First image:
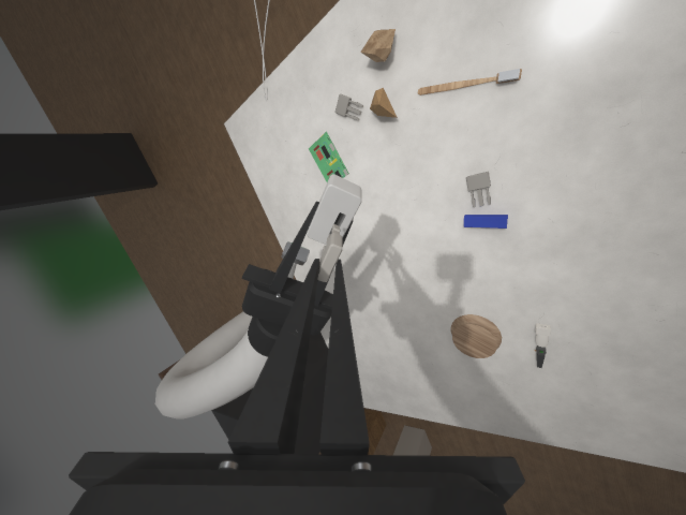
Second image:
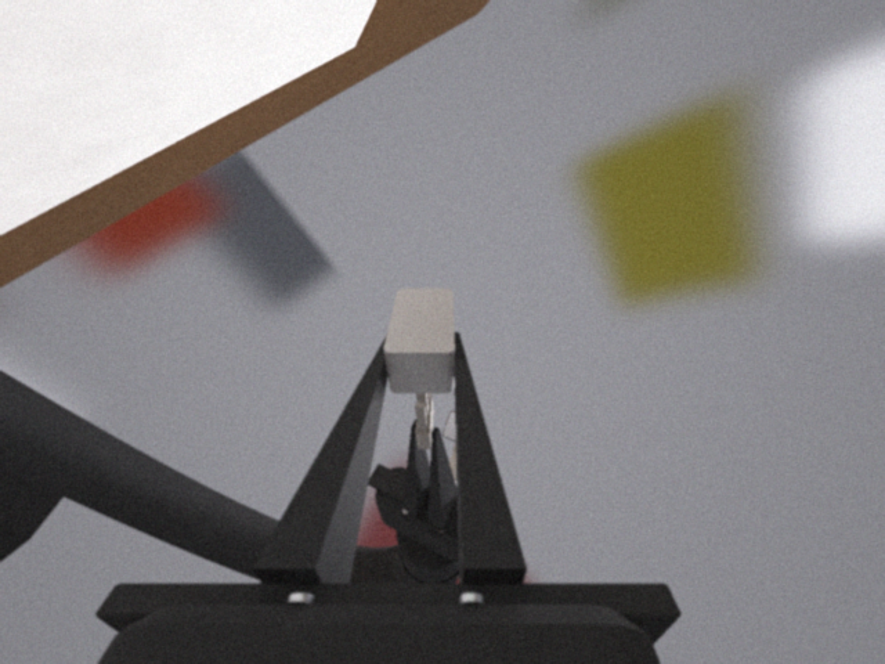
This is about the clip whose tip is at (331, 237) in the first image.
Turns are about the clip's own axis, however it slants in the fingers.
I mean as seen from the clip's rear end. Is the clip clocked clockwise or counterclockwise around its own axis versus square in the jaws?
clockwise

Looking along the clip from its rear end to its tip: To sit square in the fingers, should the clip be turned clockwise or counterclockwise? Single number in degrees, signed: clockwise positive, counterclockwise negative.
-23
